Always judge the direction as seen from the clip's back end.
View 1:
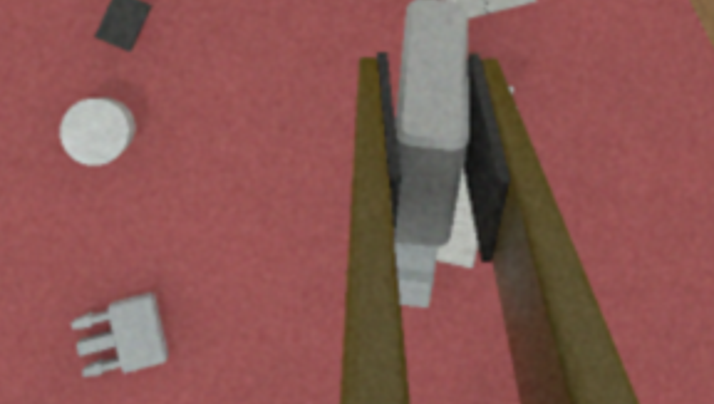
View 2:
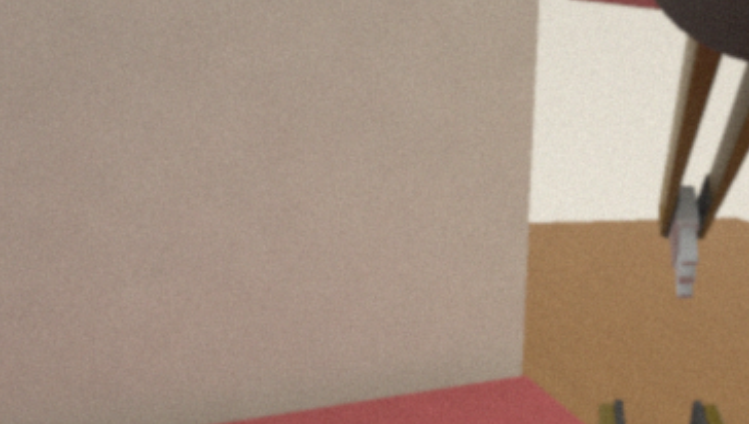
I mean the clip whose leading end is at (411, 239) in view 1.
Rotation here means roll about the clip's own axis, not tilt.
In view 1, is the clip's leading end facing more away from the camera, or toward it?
Away

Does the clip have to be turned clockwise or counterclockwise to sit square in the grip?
Counterclockwise

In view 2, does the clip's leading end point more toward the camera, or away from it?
Toward
